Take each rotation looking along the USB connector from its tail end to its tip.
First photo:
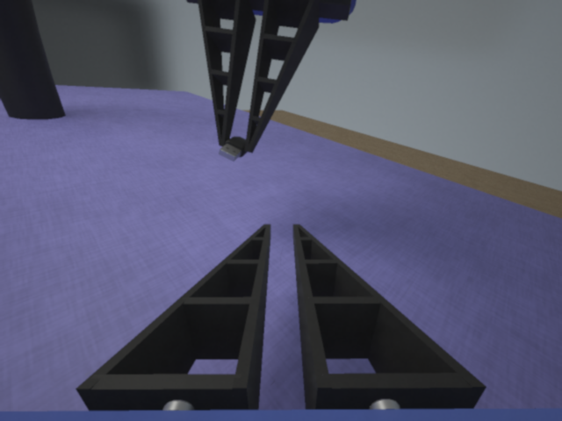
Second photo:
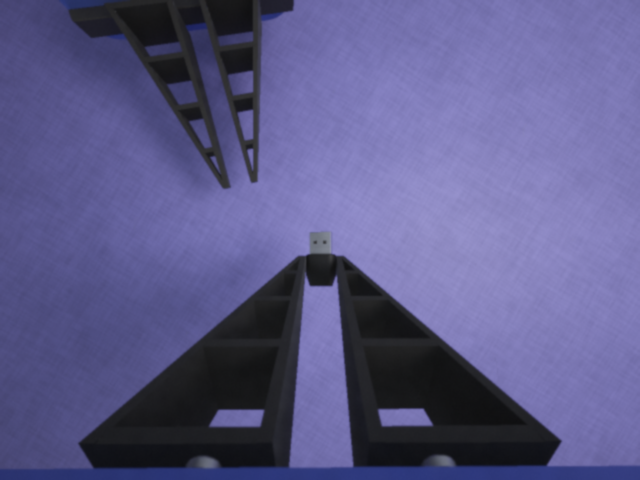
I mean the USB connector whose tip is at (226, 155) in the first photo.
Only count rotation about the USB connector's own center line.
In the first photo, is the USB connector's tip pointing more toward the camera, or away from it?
toward

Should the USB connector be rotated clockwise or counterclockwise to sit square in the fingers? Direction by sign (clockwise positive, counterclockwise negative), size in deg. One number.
+16

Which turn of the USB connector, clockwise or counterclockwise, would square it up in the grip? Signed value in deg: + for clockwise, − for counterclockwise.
+16
